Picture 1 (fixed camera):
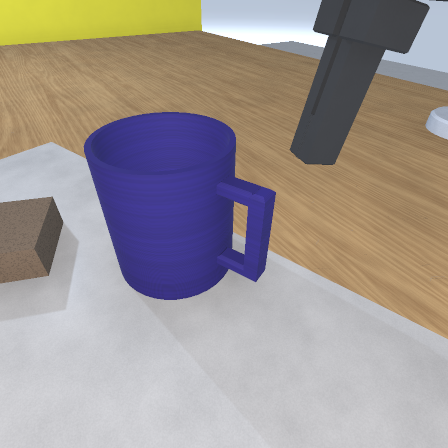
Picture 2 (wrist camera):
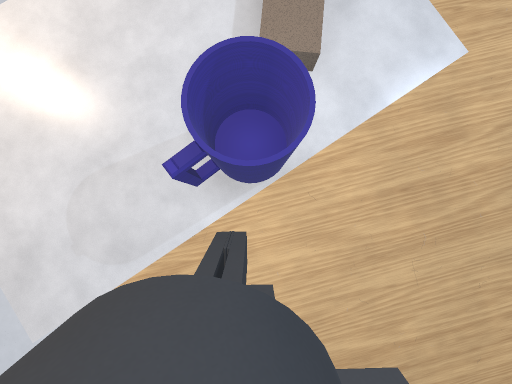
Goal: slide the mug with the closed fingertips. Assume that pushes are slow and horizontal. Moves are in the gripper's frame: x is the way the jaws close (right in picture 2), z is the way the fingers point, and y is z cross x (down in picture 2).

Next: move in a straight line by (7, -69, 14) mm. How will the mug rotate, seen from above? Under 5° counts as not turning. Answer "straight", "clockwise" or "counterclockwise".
straight
